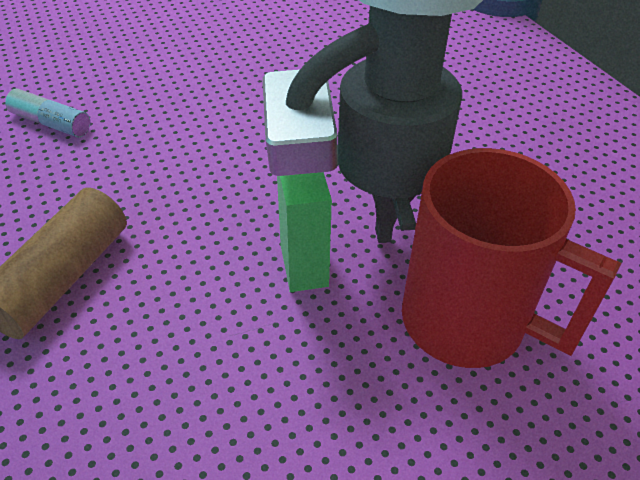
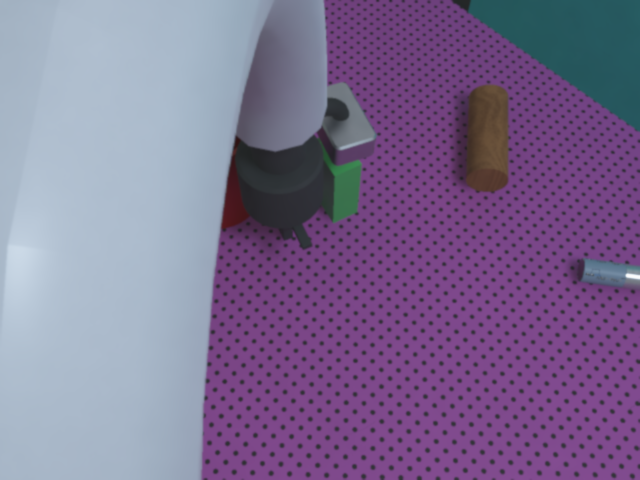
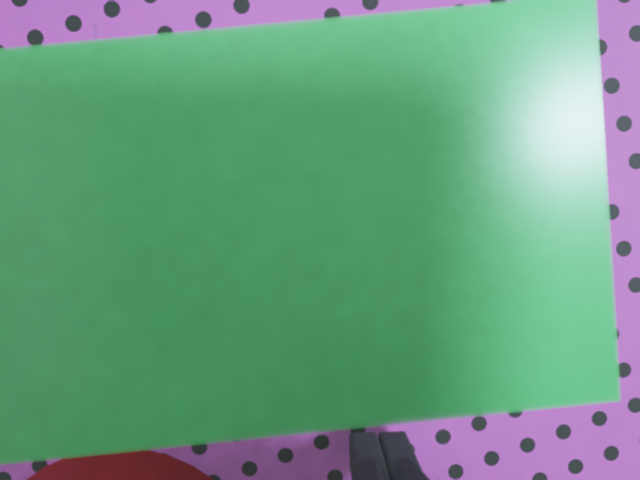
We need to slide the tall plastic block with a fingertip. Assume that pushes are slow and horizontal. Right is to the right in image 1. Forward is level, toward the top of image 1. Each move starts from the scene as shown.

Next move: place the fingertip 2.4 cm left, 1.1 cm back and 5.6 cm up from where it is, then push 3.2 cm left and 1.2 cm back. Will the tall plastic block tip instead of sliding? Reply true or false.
true

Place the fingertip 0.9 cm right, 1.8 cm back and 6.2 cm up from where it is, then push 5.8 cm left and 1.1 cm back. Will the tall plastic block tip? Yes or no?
Yes
